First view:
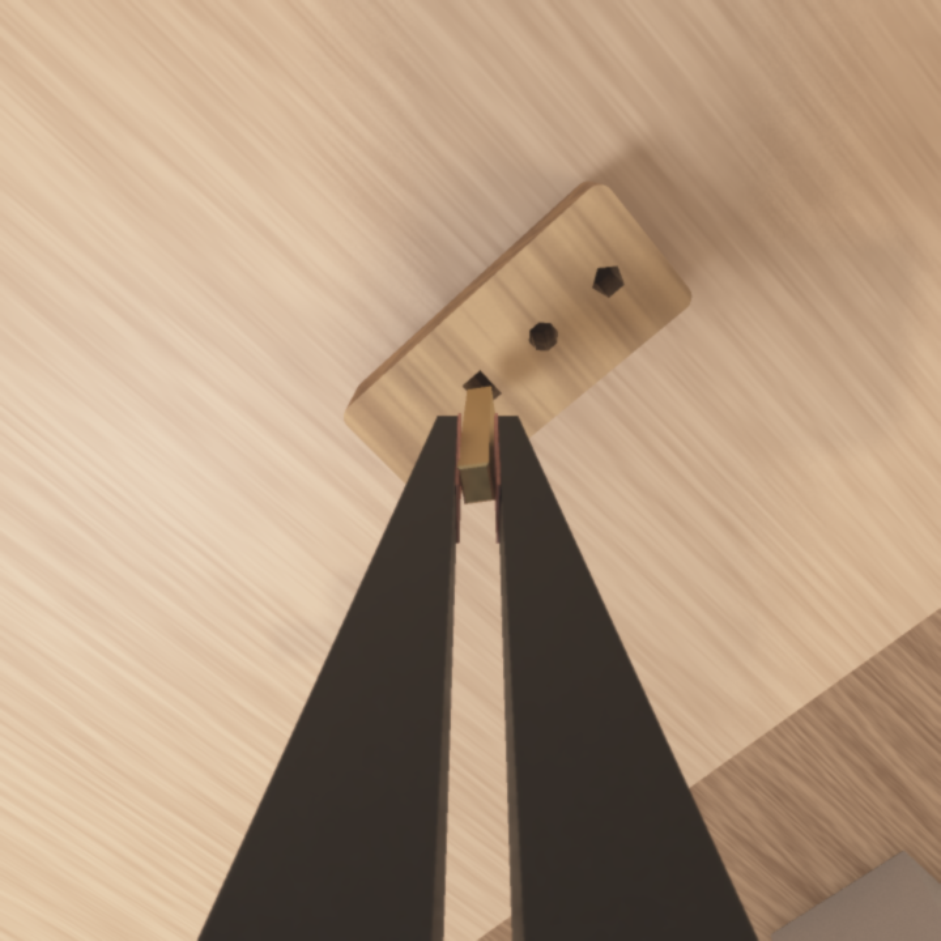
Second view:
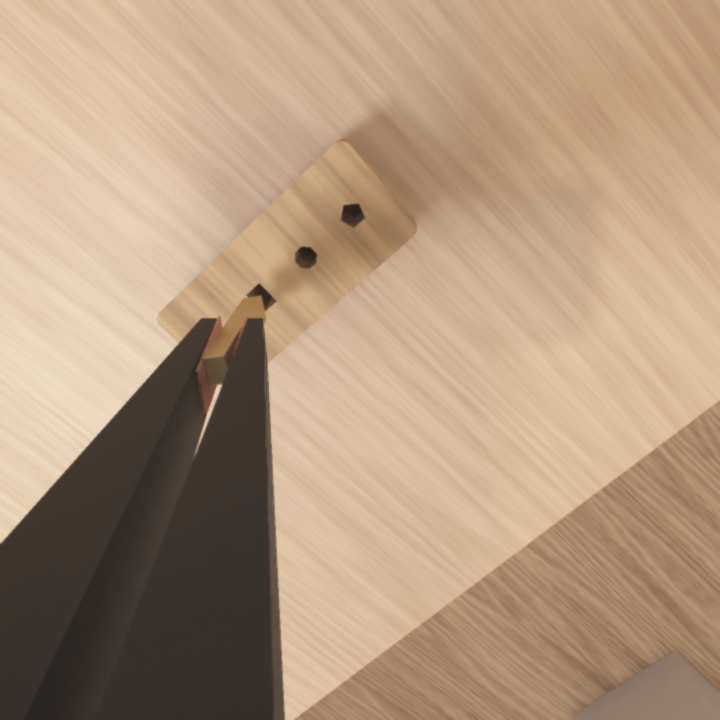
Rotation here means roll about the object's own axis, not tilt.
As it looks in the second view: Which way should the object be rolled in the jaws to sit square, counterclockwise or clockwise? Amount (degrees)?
9.3° clockwise
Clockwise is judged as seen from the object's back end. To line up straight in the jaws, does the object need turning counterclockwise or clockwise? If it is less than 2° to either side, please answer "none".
Clockwise
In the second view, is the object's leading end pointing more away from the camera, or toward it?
Away
